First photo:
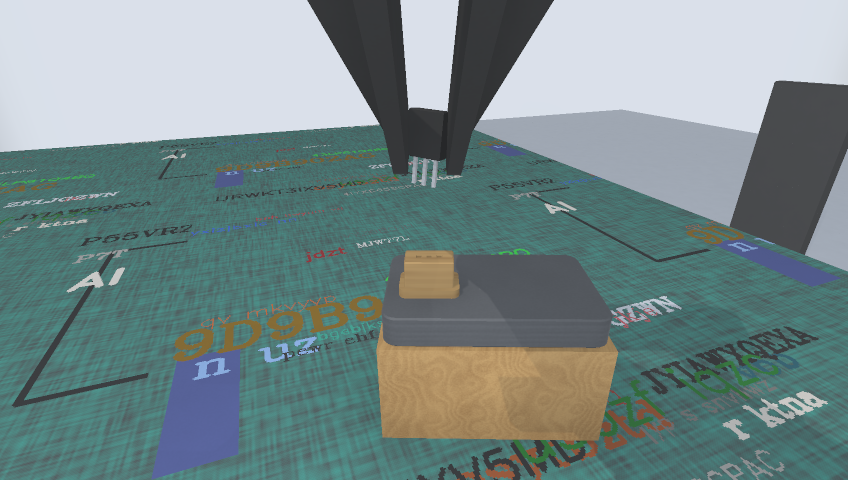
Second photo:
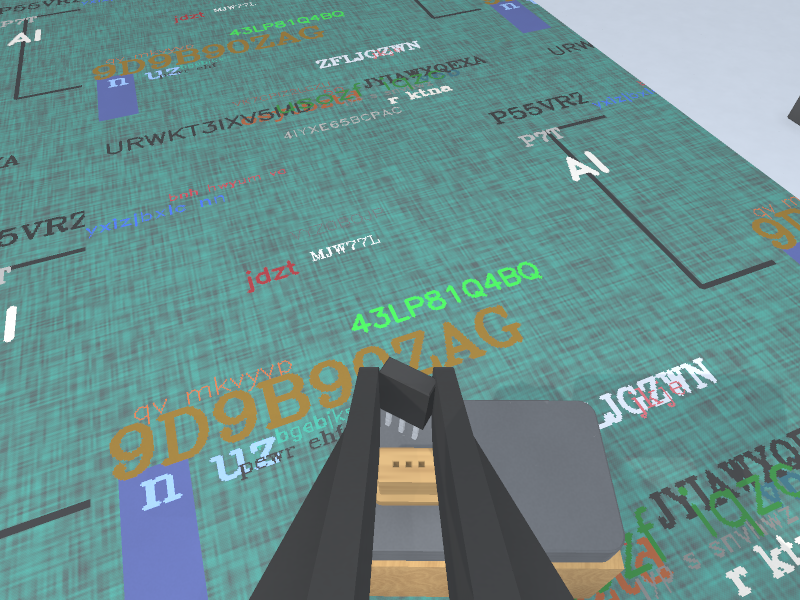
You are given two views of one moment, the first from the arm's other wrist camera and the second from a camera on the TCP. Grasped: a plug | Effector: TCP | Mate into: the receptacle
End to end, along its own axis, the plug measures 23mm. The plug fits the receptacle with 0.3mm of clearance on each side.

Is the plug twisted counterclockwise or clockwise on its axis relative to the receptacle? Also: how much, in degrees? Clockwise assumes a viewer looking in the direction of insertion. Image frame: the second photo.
clockwise, 27 degrees
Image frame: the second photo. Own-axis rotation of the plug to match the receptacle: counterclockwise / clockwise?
counterclockwise
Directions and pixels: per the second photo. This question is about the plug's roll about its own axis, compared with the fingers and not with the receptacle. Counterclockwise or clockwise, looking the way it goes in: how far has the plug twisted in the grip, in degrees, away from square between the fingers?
clockwise, 28 degrees
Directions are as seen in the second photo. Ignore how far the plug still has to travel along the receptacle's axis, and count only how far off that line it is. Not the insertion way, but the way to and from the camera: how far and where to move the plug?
2.8 mm farther from the camera
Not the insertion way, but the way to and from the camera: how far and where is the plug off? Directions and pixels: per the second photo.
2.8 mm too close to the camera
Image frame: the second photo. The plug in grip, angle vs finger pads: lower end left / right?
left
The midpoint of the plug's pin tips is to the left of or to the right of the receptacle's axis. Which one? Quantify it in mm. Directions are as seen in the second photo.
left, 1.7 mm
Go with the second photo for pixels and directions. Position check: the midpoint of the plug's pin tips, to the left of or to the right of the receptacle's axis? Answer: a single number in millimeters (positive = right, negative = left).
-1.7
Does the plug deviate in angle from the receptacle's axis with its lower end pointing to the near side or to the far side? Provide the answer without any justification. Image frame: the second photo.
near side
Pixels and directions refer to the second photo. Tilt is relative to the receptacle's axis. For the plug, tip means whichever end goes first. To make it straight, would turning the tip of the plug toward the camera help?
No
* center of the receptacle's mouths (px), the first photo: (429, 256)
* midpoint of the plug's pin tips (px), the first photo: (423, 185)
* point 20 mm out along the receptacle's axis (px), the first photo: (428, 200)
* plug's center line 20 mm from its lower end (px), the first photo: (429, 118)
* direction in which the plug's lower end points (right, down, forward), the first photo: [-0.08, 0.92, 0.37]
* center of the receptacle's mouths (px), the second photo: (408, 464)
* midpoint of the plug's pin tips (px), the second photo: (401, 430)
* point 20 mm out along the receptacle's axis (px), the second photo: (408, 431)
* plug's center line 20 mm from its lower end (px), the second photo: (408, 382)
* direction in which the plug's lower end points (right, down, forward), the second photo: [-0.07, 0.67, 0.74]
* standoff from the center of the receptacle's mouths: 26.3 mm
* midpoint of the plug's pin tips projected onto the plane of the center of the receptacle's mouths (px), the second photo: (402, 474)
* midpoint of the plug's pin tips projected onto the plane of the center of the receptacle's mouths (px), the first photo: (424, 259)
